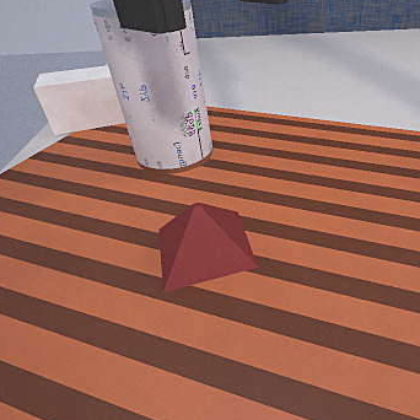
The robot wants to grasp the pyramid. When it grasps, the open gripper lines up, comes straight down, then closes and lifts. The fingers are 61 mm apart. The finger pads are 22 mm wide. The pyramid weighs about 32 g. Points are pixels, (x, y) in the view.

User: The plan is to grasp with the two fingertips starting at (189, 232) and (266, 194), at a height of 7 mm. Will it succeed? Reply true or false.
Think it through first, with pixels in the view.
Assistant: Way in: a finger hits the pyramid at (191, 210).
Answer: false
